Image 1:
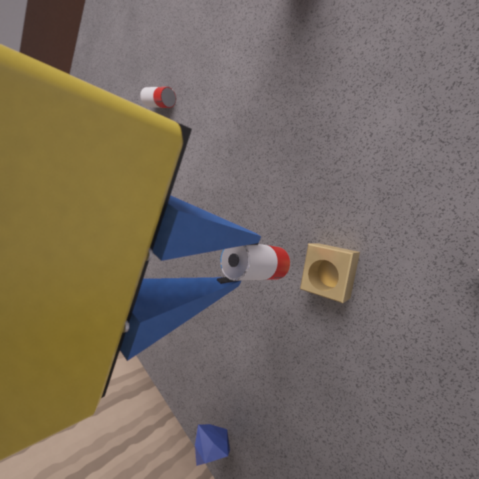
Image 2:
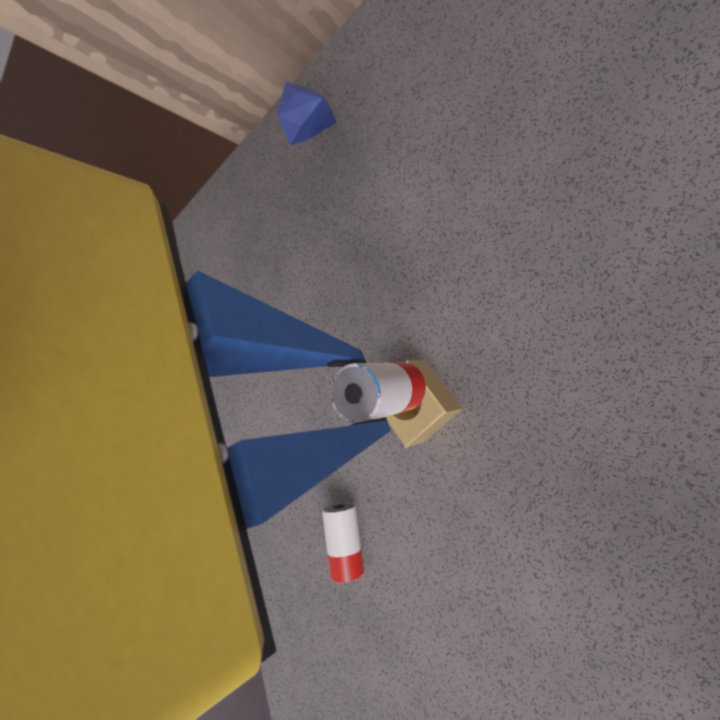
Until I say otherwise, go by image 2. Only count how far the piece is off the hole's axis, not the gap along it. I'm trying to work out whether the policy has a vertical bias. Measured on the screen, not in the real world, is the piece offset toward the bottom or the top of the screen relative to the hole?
Top
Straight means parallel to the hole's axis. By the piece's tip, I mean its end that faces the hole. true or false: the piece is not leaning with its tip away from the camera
false
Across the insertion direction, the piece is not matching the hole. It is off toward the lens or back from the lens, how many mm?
Toward the lens, 25.5 mm.
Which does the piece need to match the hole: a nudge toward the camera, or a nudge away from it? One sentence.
It needs a nudge away from the camera.
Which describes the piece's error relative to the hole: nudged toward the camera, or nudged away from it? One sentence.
It's nudged toward the camera.
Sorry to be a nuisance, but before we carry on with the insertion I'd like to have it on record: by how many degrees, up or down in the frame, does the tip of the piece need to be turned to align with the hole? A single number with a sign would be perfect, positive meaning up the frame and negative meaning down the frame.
-2°
